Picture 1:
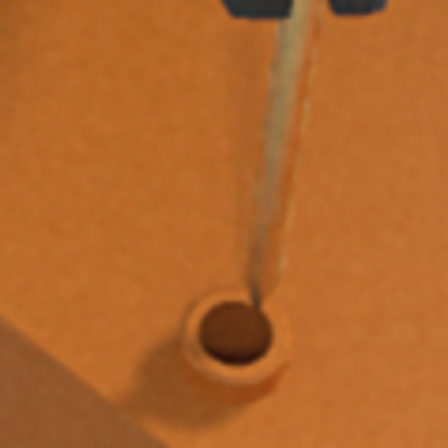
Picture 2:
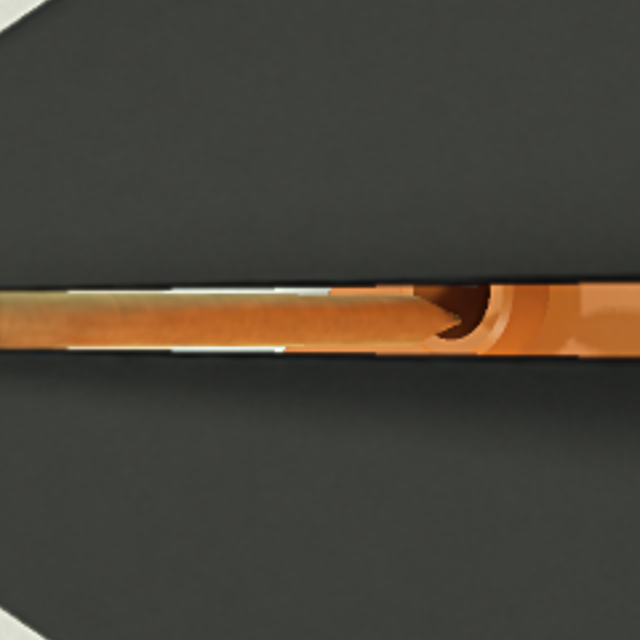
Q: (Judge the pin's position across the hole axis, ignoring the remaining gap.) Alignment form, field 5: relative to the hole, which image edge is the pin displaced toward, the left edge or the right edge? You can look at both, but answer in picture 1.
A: Right edge
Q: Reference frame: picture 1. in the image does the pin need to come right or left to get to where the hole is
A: left
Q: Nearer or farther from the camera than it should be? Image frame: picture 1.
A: farther
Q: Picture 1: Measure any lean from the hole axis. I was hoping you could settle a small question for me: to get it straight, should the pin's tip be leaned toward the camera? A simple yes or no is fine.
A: No
